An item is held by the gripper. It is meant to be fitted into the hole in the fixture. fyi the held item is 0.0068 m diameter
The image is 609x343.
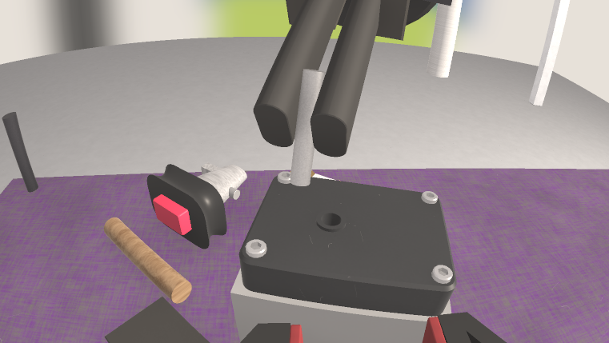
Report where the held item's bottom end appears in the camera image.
[299, 182]

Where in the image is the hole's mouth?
[331, 219]

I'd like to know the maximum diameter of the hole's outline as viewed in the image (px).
20 px

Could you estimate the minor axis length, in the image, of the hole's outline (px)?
13 px

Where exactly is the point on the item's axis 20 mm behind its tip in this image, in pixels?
[307, 124]

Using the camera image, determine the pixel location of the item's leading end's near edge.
[299, 186]

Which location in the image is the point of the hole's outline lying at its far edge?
[331, 213]

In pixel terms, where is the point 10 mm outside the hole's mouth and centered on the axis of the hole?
[333, 196]

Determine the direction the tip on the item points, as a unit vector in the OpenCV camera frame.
[-0.14, 0.92, 0.37]

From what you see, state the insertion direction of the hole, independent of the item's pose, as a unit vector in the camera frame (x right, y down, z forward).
[-0.09, 0.83, 0.56]

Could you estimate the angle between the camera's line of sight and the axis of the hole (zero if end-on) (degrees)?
50.9 degrees

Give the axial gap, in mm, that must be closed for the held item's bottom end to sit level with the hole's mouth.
12.2 mm

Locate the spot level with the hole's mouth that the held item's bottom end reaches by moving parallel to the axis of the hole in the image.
[298, 210]

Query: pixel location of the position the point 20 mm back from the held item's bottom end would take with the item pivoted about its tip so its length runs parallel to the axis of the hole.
[302, 128]

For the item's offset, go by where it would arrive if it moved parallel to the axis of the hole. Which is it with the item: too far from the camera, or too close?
Too far from the camera, 3.4 mm.

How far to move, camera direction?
3.4 mm toward the camera.

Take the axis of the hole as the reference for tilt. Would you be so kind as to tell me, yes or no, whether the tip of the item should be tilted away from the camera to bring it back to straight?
Yes

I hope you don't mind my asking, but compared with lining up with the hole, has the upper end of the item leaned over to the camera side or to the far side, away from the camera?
Far side

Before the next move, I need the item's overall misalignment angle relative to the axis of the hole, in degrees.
12.2 degrees
